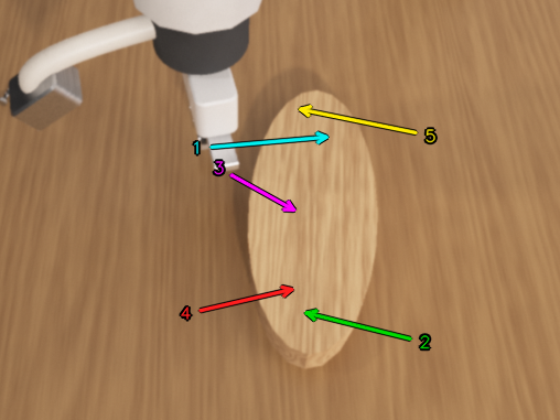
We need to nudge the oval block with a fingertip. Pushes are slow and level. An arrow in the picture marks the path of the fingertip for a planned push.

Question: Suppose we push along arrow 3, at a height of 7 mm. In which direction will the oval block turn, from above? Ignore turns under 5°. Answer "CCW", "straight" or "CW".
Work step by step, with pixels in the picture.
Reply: The push goes from [231, 175] to [293, 209].
In the picture, it goes mostly right.
The center of mass is at [311, 216]. Projected to the push's height, it's at [310, 220].
The push's line passes through the center of mass.
Pushing right, through the center of mass, slides it with almost no turn.
Answer: straight
